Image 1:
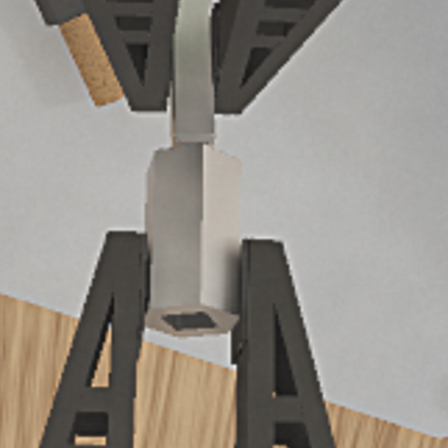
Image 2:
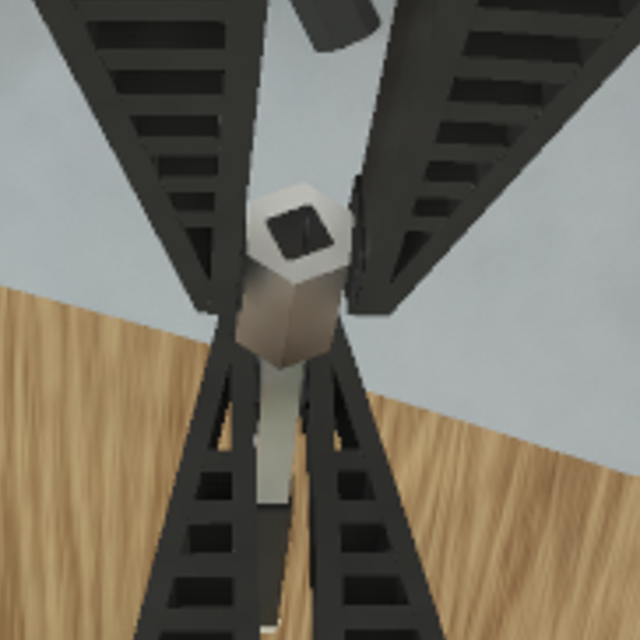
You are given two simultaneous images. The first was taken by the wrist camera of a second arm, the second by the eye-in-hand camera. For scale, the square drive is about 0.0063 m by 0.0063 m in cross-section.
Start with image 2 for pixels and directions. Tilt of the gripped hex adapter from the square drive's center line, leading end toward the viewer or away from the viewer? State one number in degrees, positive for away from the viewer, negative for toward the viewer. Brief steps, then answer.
Leading end at (284, 322)
20 mm back along its center line: (296, 252)
If it were straight, that would be at (289, 256)
The difference has a component of 4.3 px away from the viewer
At about 6.85 px/mm, that's 4.3 / 6.85 = 0.6 mm
Its rear end leans asin(0.6 / 20) = 2° that way, so its leading end points toward the viewer
Answer: -2

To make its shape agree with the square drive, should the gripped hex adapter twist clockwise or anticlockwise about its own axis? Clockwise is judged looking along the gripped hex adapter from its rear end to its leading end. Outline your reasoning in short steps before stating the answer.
Across its leading end, its midline runs from (238, 340) to (329, 305)
Matched to the square drive, that would run from (233, 322) to (335, 323)
So it's rolled about 24° anticlockwise
Answer: Clockwise

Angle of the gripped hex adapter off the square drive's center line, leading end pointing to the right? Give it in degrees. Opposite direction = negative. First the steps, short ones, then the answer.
Leading end at (284, 322)
20 mm back along its center line: (296, 252)
If it were straight, that would be at (289, 256)
The difference has a component of 5.8 px to the right
At about 7.91 px/mm, that's 5.8 / 7.91 = 0.7 mm
Its rear end leans asin(0.7 / 20) = 2° that way, so its leading end points to the left
Answer: -2
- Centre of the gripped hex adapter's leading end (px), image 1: (193, 165)
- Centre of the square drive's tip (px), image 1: (193, 149)
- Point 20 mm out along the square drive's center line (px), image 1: (196, 269)
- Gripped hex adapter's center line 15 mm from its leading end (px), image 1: (191, 256)
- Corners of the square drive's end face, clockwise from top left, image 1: (177, 140), (212, 141), (208, 158), (174, 157)
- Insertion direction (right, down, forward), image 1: [0.00, -0.95, 0.31]
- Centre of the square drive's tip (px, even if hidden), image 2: (283, 331)
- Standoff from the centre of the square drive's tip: 2.7 mm
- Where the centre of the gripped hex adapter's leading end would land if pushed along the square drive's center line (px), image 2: (283, 331)
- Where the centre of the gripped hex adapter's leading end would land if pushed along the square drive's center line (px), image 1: (193, 149)
